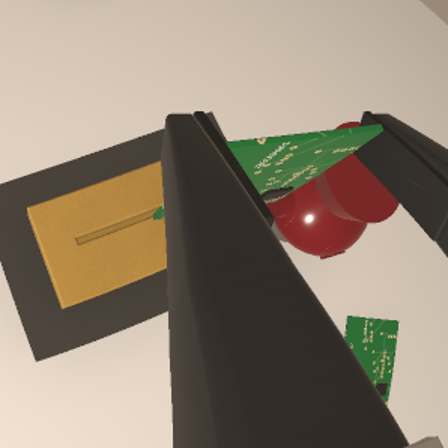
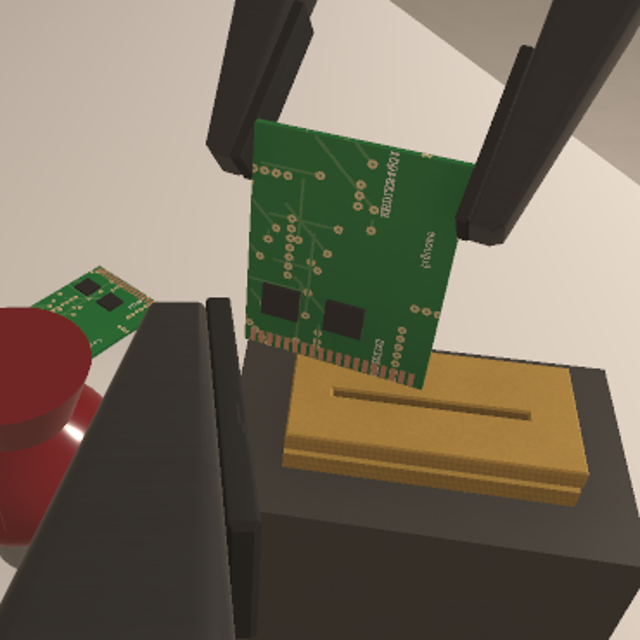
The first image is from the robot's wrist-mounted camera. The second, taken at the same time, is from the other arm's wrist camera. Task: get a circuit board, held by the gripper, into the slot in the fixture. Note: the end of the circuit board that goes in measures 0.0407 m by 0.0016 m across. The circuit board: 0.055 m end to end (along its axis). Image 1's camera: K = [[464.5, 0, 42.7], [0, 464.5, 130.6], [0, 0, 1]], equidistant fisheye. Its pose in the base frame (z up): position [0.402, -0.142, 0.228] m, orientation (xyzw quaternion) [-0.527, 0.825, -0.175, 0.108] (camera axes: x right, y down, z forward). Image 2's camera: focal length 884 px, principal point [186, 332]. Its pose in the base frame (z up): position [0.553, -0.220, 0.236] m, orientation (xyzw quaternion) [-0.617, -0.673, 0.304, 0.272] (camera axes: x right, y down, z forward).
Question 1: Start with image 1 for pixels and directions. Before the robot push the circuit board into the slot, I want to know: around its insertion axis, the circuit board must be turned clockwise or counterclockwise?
Counterclockwise
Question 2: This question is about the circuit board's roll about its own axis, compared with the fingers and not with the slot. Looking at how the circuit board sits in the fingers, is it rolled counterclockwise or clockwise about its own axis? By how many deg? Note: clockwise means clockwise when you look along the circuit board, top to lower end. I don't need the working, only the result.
5° counterclockwise
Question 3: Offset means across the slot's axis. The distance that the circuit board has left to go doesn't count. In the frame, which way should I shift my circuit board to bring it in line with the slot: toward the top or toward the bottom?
bottom
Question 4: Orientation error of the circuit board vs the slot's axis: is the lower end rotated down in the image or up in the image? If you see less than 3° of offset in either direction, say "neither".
neither
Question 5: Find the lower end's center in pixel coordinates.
[217, 208]
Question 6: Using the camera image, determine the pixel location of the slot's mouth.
[143, 215]
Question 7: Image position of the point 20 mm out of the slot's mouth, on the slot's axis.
[159, 197]
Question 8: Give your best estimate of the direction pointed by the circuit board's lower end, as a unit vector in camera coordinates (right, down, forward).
[-0.01, 0.40, 0.92]
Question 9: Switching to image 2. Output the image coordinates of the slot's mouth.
[429, 403]
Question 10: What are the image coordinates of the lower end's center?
[331, 361]
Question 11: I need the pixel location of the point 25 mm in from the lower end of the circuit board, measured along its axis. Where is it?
[343, 272]
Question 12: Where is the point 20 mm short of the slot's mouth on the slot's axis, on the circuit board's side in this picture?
[446, 334]
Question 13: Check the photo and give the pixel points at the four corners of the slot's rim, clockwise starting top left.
[333, 388], [528, 412], [529, 419], [332, 394]
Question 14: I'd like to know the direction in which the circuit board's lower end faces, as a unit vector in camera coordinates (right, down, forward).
[0.01, 0.75, 0.67]
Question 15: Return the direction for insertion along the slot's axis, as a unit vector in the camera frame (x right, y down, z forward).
[0.01, 0.75, 0.67]
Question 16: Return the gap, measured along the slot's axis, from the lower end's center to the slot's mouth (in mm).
2.4
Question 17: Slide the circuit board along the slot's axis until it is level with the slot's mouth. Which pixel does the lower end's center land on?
[330, 369]
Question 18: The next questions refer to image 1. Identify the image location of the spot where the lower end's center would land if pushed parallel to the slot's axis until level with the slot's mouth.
[214, 210]
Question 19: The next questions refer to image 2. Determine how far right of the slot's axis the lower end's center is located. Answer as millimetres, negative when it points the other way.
-22.2
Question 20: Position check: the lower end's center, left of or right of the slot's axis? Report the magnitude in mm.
22.2 mm left
